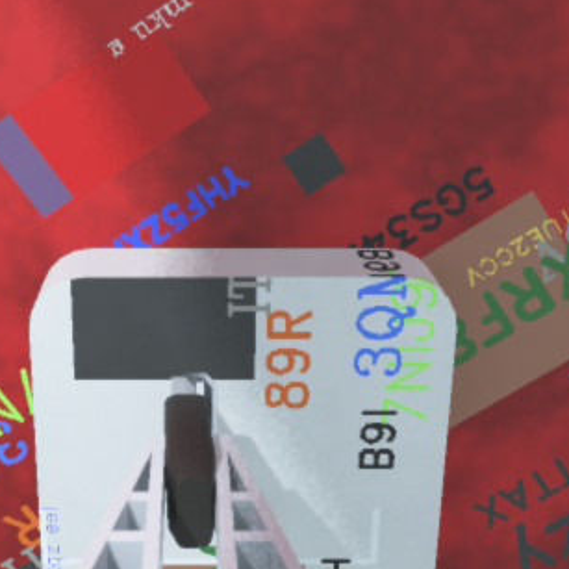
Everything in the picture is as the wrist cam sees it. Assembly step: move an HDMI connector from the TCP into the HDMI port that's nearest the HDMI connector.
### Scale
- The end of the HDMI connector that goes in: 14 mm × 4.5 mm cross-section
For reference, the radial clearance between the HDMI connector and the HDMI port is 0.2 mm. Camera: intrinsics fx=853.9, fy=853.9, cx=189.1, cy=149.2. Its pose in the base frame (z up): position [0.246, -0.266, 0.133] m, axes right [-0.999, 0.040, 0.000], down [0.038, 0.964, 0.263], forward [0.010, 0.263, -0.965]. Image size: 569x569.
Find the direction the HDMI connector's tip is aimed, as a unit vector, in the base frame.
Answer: [0.06, 0.04, -1.00]
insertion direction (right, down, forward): [0.00, -0.26, 0.96]
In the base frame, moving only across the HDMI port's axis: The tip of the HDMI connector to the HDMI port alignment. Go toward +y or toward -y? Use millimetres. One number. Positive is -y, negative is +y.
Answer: -4.6
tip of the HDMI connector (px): (182, 409)
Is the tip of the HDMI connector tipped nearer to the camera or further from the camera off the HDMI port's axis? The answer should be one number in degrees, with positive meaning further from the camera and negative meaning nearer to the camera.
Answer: 3
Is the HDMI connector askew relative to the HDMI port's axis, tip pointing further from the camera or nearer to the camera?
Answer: further
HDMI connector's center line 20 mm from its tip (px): (189, 468)
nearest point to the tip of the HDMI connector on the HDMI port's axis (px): (200, 428)
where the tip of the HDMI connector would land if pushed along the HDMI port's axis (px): (182, 389)
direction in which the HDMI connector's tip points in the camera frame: [-0.06, -0.22, 0.97]
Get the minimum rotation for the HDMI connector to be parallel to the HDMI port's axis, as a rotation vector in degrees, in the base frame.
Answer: [-3, 4, 0]
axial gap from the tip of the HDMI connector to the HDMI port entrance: 7.1 mm
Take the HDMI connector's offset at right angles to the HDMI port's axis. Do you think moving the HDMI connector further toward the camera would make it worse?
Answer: Yes
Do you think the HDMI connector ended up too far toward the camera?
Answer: Yes
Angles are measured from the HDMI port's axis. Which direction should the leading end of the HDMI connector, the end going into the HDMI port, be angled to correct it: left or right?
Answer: right
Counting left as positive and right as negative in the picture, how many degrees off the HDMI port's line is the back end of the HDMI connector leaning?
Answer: -4°
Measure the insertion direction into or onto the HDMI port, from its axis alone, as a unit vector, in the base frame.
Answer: [0.00, 0.00, -1.00]
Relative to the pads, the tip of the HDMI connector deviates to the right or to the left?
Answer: left
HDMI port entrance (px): (200, 409)
